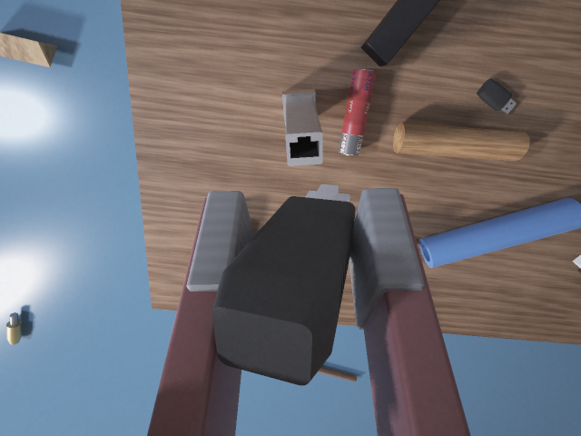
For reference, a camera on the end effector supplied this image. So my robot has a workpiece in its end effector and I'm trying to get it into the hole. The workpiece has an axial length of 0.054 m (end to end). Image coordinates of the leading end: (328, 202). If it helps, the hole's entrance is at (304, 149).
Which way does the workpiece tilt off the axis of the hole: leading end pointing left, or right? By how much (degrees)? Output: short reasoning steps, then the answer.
Leading end at (328, 202)
50 mm back along its center line: (271, 325)
If it were straight, that would be at (368, 392)
The difference has a component of 81.3 px left
At about 6.82 px/mm, that's 81.3 / 6.82 = 11.9 mm
Its rear end leans asin(11.9 / 50) = 14° that way, so its leading end points right
=> right, 14°
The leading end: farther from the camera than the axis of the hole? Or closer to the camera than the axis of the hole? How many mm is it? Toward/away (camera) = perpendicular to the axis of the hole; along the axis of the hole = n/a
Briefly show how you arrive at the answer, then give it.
Leading end at (328, 202), hole at (304, 149)
Gap along the axis ≈ 42.3 mm
Pushed straight in, it lands at (316, 141)
Its miss has a component of 6.2 px closer to the camera
Scale that way ≈ 2.27 px/mm
Offset = 6.2 / 2.27 = 2.7 mm
=> closer, 2.7 mm
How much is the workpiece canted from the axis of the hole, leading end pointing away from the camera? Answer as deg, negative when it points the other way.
+19
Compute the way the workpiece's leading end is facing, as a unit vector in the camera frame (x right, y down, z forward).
[0.28, -0.38, 0.88]
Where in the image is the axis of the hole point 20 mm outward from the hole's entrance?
(307, 174)
